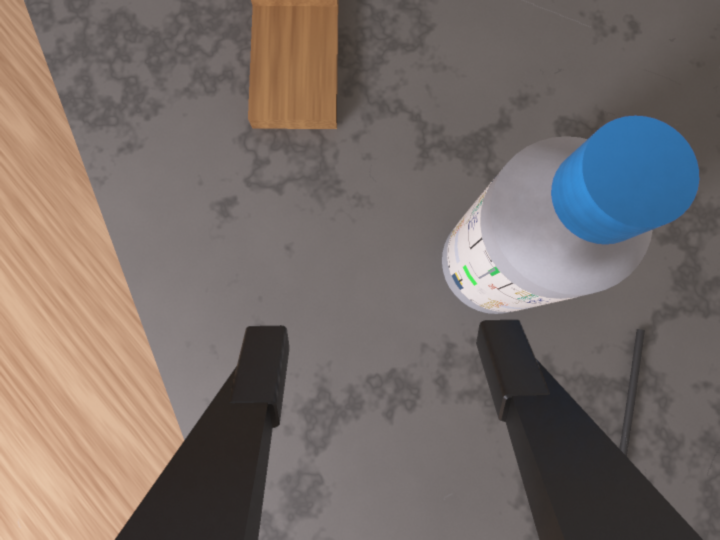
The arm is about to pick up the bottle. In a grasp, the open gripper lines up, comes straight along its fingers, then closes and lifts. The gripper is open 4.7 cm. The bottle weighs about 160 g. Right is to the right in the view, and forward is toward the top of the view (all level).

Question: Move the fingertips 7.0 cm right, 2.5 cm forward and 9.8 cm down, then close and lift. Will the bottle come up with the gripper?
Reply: No.

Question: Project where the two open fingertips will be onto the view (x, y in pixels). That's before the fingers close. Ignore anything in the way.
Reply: [473, 285] and [576, 283]

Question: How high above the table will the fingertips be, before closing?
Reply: 1.9 cm
